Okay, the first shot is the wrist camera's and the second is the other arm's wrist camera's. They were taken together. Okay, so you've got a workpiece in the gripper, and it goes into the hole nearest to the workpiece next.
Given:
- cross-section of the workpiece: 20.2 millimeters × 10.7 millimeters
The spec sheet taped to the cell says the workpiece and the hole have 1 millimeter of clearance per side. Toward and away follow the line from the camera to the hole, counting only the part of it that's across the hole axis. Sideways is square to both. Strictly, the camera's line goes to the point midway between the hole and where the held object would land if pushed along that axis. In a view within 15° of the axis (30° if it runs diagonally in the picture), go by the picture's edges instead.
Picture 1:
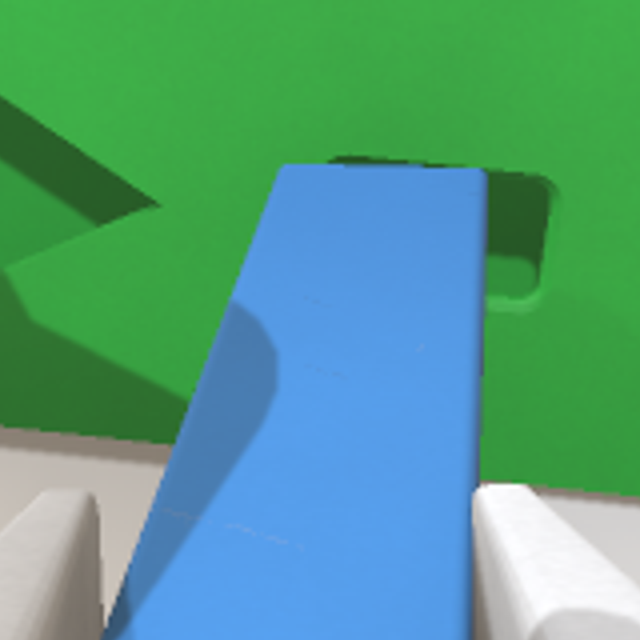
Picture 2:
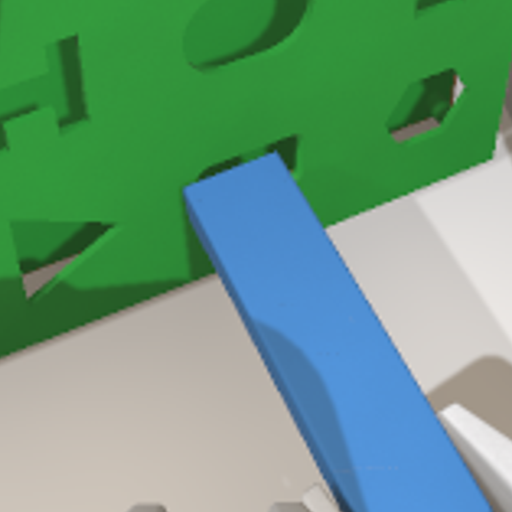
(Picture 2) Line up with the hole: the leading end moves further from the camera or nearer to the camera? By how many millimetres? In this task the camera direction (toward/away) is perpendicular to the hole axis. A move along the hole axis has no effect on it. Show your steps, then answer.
Picture 2: leading end at (232, 185), hole at (251, 176)
Picture 1: leading end at (382, 217), hole at (434, 234)
Let g be the gap along the axis, d the offset away from picture 2's camera, and s the offset to the right in picture 2
s ≈ -4.1 mm
In picture 2 it looks -0.7 mm out along the axis: 0.79 g + 0.61 d + 0.01 s = -0.7
In picture 1 it looks -2.2 mm out along the axis: 0.36 g + 0.92 d - 0.17 s = -2.2
Solving: g = 2.3 mm, d = -4.0 mm
Final answer: Further, 4.0 mm
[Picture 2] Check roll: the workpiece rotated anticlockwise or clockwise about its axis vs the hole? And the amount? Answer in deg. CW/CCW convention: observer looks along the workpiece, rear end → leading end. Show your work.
Across its leading end, its midline runs from (187, 203) to (277, 168)
Matched to the hole, that would run from (187, 199) to (277, 171)
So it's rolled about 6° anticlockwise
Final answer: Anticlockwise, 6 degrees
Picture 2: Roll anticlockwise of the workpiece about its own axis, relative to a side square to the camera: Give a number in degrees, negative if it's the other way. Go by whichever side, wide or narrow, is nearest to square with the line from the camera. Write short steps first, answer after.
Across its leading end, its midline runs from (187, 203) to (277, 168)
Square to the camera, that would run from (190, 209) to (275, 161)
So it's rolled about 12° clockwise
Final answer: -12
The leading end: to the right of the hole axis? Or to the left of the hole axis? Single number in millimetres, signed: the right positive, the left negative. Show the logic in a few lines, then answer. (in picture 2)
Leading end at (232, 185), hole at (251, 176)
Gap along the axis ≈ 2.3 mm
Pushed straight in, it lands at (227, 178)
Its miss has a component of 20.7 px to the left
Scale that way ≈ 5.02 px/mm
Offset = 20.7 / 5.02 = 4.1 mm
Final answer: -4.1
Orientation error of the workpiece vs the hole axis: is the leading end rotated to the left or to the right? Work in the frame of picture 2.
Right
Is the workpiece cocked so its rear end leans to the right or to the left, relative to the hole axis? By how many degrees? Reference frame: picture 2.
Left, 4 degrees
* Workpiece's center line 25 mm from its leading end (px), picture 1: (362, 319)
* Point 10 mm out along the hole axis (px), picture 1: (438, 273)
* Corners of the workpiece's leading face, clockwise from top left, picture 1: (283, 166), (482, 171), (481, 267), (285, 261)
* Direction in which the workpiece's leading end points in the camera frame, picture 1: [0.14, -0.23, 0.96]
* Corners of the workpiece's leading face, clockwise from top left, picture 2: (184, 187), (274, 151), (279, 183), (191, 218)
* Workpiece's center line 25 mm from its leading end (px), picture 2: (284, 277)
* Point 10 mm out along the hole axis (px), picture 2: (275, 209)
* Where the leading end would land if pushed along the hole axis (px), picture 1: (382, 208)
